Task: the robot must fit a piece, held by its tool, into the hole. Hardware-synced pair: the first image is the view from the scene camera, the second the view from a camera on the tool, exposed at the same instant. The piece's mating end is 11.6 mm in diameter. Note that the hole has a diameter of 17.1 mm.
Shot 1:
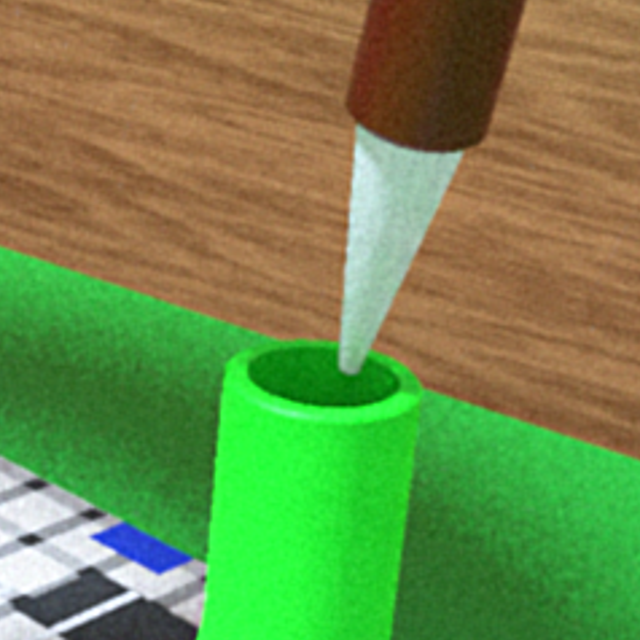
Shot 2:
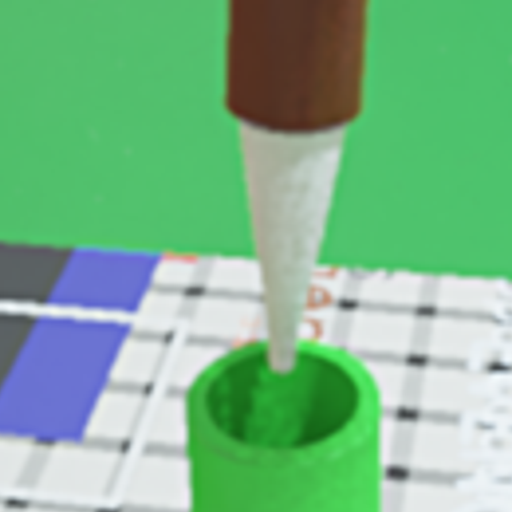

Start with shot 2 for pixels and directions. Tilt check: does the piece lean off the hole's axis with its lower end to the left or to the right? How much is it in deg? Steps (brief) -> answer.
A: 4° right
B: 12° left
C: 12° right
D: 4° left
Lower end at [282, 366]
30 mm back along its center line: [293, 110]
If it were straight, that would be at [275, 131]
The difference has a component of 18.7 px to the right
At about 9.56 px/mm, that's 18.7 / 9.56 = 2.0 mm
Its upper end leans asin(2.0 / 30) = 4° that way, so its lower end points to the left
=> D

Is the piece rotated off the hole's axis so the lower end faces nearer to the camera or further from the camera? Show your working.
If it were straight, the piece would be seen about 52° from end-on
It's seen about 62° from end-on
Its upper end leans 62 - 52 = 10° further from the camera, so its lower end points nearer to the camera
=> nearer

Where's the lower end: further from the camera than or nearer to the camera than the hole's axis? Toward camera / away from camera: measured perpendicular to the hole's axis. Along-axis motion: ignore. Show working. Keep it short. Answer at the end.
Shot 2: lower end at [282, 366], hole at [283, 397]
Shot 1: lower end at [348, 367], hole at [323, 376]
Let g be the gap along the axis, d the offset away from shot 2's camera, and s the offset to the right in shot 2
s ≈ 0.0 mm
In shot 2 it looks 3.3 mm out along the axis: 0.78 g + 0.63 d = 3.3
In shot 1 it looks 1.2 mm out along the axis: 0.92 g - 0.17 d - 0.35 s = 1.2
Solving: g = 1.8 mm, d = 2.9 mm
=> further

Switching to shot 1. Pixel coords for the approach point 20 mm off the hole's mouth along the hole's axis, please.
[341, 204]

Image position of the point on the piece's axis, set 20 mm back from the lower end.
[391, 207]

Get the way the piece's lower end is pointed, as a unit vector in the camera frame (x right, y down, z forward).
[-0.18, 0.82, 0.54]

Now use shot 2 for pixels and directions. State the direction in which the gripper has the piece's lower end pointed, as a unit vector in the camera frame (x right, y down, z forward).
[-0.05, 0.96, 0.26]

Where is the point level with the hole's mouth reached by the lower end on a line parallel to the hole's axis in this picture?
[282, 380]

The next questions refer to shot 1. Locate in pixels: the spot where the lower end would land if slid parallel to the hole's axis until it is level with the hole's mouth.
[346, 383]

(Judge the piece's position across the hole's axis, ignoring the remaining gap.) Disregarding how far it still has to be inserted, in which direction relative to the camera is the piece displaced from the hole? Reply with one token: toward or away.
toward

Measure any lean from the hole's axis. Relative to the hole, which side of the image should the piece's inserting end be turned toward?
Right

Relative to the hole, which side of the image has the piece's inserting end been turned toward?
Left
